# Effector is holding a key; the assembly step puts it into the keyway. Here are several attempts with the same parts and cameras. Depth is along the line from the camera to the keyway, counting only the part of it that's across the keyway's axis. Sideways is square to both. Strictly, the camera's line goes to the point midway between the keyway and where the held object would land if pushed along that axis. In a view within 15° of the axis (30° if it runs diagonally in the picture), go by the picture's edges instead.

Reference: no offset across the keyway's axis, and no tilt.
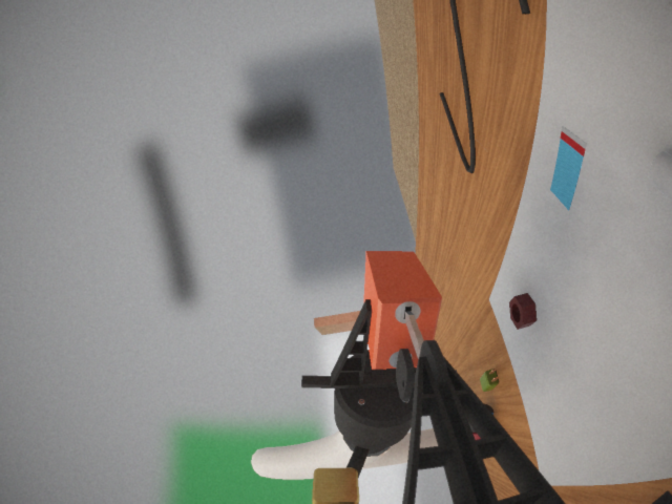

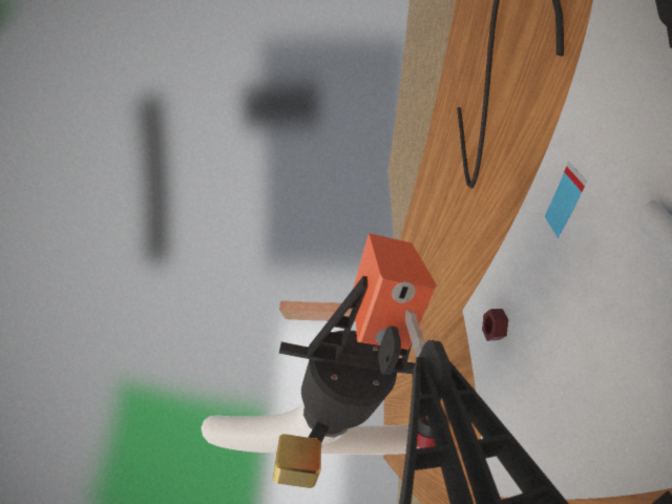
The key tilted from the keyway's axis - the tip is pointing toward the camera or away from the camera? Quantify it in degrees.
0°
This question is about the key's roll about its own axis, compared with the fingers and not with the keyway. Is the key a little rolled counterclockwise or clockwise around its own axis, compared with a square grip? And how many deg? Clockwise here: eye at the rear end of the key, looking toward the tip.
Clockwise, 11°
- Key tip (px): (408, 311)
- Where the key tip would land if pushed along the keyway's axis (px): (402, 294)

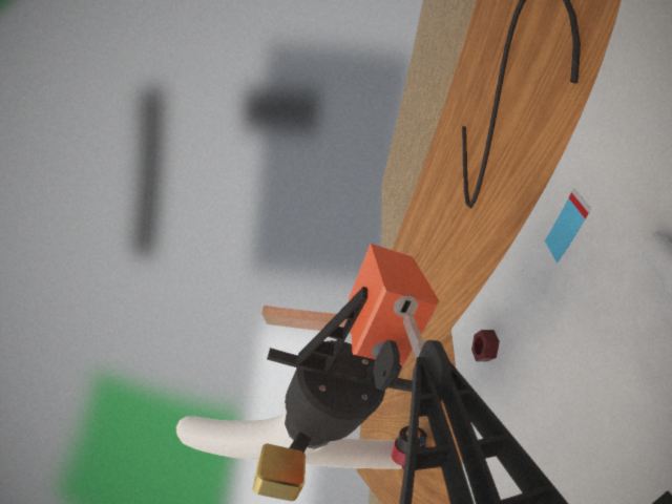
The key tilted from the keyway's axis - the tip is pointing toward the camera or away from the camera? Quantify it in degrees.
Away, 1°
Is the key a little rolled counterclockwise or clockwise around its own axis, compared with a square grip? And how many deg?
Clockwise, 10°
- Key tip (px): (406, 314)
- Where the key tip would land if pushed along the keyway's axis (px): (403, 306)

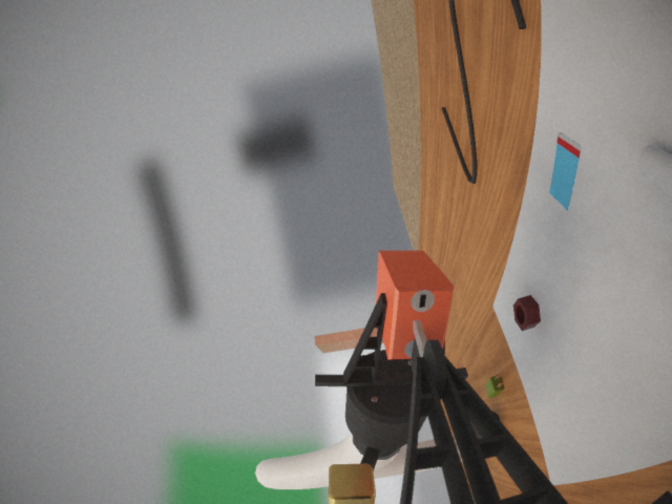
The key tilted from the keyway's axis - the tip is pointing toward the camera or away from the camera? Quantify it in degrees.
Away, 6°
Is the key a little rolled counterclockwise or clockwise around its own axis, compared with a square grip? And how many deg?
Clockwise, 1°
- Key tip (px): (416, 321)
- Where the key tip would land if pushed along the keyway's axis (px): (411, 312)
